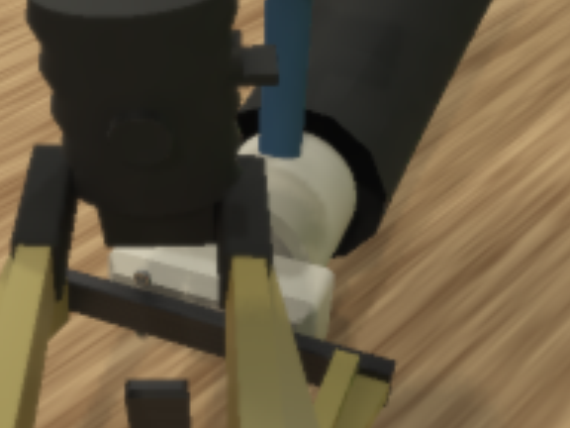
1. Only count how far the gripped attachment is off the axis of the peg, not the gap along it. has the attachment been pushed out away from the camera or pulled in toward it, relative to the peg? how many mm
pushed out away from the camera, 13.7 mm
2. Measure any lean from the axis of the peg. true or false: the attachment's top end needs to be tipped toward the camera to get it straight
false
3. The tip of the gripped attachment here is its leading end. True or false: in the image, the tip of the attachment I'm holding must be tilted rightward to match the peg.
False
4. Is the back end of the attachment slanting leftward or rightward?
It slants leftward.
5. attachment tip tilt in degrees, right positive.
2.3
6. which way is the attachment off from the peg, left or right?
right
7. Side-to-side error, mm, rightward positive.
4.0 mm
